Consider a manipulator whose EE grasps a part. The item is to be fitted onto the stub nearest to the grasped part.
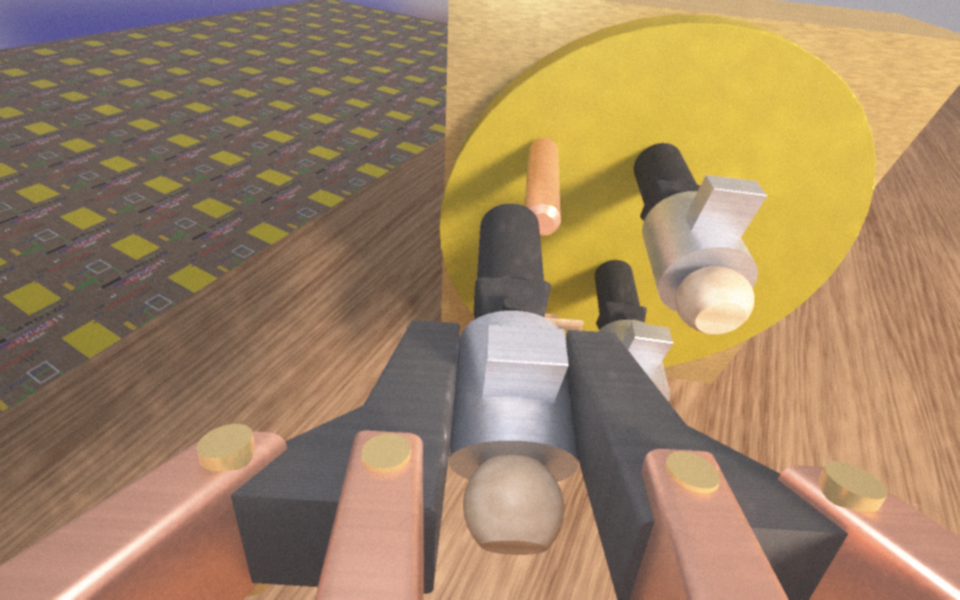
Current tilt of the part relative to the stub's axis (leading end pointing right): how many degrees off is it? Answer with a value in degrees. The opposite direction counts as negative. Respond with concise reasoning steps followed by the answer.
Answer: Leading end at x=509, y=227
50 mm back along its center line: x=512, y=435
If it were straight, that would be at x=486, y=420
The difference has a component of 26.6 px right
At about 6.77 px/mm, that's 26.6 / 6.77 = 3.9 mm
Its tail end leans asin(3.9 / 50) = 4° that way, so its leading end points left
Answer: -4

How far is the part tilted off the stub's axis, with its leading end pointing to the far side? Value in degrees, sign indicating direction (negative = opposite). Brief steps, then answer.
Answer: Leading end at x=509, y=227
50 mm back along its center line: x=512, y=435
If it were straight, that would be at x=486, y=420
The difference has a component of 14.5 px to the far side
At about 3.44 px/mm, that's 14.5 / 3.44 = 4.2 mm
Its tail end leans asin(4.2 / 50) = 5° that way, so its leading end points to the near side
Answer: -5
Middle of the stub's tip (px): x=541, y=224
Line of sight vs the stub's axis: 33°
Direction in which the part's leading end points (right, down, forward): [0.05, -0.75, 0.66]
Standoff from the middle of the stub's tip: 3.2 mm
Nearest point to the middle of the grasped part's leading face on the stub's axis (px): x=541, y=231
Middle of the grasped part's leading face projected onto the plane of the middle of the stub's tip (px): x=510, y=219
